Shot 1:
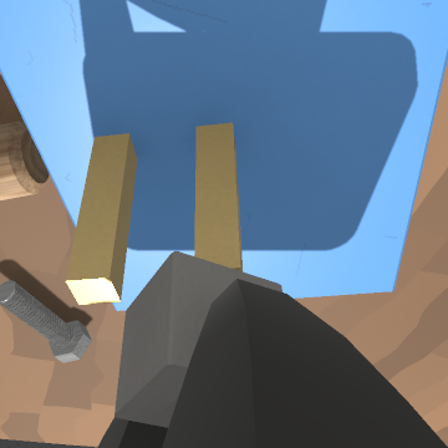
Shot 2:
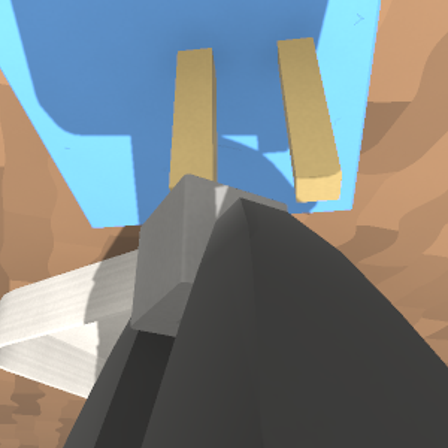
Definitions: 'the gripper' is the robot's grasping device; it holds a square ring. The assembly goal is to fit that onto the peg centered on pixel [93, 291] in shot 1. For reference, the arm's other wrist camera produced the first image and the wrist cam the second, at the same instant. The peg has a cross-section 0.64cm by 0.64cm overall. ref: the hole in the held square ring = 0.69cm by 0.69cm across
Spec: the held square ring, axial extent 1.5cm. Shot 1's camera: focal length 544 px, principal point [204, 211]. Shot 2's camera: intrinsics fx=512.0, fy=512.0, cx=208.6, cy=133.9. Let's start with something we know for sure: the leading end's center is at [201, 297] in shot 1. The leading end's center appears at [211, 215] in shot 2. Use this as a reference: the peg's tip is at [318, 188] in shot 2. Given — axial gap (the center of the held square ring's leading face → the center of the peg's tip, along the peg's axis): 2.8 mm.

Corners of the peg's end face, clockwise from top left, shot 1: [65, 281], [109, 277], [120, 301], [79, 305]
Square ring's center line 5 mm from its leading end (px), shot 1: [201, 330]
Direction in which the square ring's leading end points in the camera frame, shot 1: [0.00, -0.74, 0.67]
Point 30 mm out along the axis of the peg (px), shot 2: [358, 419]
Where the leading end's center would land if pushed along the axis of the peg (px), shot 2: [211, 199]
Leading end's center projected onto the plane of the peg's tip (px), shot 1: [201, 280]
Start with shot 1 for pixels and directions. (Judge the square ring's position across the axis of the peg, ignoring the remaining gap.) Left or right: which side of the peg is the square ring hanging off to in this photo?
right
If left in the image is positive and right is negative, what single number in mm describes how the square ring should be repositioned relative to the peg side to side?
+15.1 mm
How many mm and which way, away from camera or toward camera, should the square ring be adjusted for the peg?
4.7 mm away from the camera.
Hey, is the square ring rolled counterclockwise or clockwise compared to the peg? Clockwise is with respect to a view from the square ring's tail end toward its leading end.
Clockwise
